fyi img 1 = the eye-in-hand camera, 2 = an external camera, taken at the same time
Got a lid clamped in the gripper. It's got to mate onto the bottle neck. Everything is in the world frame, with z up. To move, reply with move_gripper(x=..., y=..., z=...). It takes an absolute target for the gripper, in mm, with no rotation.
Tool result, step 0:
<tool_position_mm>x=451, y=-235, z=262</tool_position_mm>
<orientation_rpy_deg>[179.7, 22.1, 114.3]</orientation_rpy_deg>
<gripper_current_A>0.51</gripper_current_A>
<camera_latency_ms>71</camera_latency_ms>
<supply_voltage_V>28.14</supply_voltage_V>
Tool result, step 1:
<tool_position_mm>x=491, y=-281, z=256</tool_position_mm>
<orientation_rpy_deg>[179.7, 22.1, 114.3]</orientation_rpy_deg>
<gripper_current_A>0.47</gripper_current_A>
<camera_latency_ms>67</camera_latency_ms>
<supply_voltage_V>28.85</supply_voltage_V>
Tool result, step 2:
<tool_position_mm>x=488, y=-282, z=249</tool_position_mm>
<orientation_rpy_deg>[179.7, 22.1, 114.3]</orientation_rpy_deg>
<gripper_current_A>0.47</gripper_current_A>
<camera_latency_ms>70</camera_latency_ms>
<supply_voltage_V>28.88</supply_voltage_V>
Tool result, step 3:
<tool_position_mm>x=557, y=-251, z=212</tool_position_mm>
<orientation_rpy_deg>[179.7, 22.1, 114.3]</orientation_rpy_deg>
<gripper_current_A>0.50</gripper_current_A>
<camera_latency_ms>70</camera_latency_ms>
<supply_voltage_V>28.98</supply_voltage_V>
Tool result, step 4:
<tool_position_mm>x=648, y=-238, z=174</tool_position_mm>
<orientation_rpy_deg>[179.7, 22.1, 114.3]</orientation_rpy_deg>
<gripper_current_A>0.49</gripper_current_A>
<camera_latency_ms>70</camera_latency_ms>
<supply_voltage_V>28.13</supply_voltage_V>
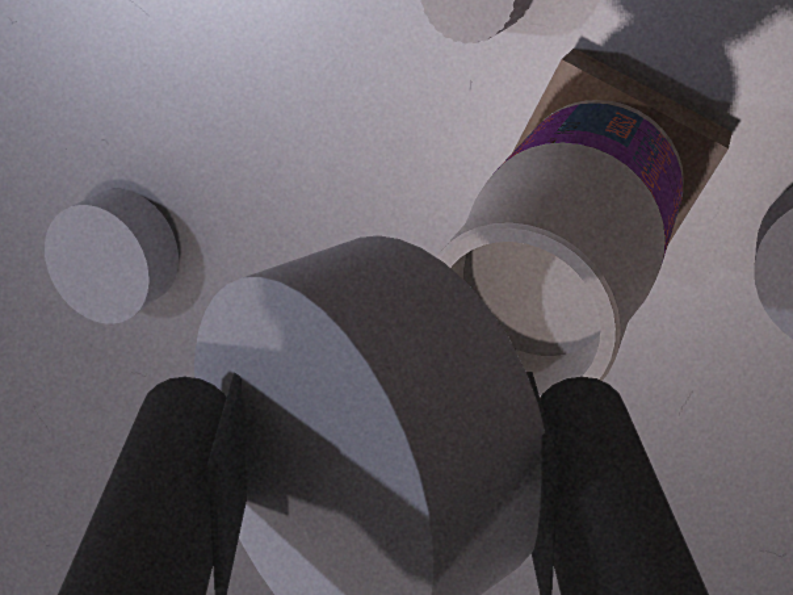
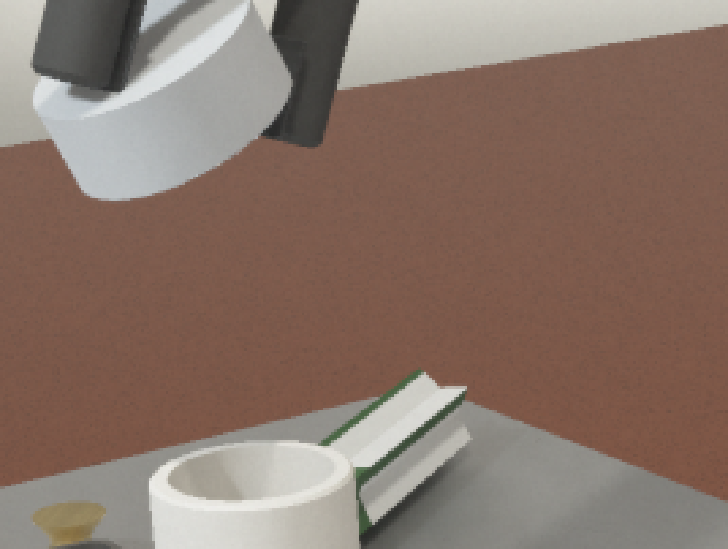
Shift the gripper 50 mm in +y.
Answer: move_gripper(x=648, y=-188, z=174)
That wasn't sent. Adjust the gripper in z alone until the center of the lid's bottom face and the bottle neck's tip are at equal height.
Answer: move_gripper(x=648, y=-238, z=111)
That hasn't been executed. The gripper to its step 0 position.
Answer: move_gripper(x=451, y=-235, z=262)
